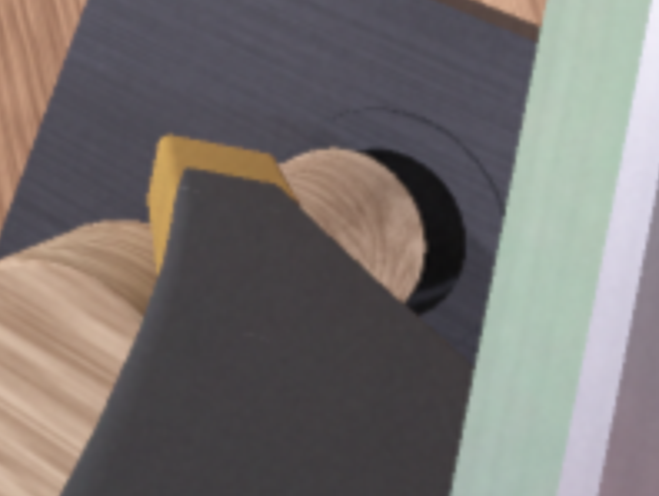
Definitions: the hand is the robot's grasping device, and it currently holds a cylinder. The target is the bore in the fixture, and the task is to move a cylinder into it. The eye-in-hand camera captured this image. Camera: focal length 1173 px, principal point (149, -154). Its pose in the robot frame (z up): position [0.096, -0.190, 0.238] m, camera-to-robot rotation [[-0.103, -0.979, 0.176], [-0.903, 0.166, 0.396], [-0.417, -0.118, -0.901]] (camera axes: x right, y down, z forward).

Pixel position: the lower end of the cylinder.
(338, 236)
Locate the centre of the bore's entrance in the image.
(381, 233)
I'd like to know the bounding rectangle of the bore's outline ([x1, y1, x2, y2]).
[302, 148, 466, 320]
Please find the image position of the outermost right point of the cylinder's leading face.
(423, 243)
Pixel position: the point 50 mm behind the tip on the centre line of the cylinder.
(215, 322)
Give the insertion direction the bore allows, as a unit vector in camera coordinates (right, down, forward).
[0.42, 0.12, 0.90]
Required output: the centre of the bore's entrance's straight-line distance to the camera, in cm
20.4 cm
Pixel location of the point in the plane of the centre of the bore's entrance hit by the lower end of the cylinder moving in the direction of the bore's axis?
(357, 223)
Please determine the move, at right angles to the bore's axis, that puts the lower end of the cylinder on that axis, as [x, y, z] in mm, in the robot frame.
[-1.8, -3.8, 0.0]
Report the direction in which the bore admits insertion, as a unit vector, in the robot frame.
[0.00, 0.00, -1.00]
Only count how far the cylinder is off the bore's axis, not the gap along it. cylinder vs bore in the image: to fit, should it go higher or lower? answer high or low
low
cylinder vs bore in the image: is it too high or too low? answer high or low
high
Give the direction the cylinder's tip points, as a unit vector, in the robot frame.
[0.02, -0.02, -1.00]
